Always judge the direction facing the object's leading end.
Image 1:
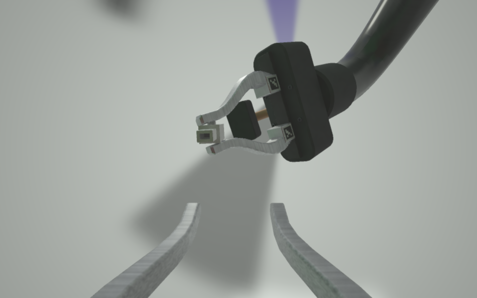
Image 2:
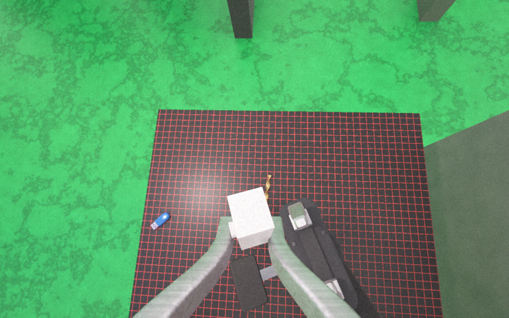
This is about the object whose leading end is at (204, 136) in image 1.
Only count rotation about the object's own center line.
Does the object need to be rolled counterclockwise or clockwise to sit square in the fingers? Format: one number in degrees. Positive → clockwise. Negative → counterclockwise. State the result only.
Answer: -16

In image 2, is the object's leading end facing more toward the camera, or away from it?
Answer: Away

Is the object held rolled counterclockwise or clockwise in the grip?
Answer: Clockwise
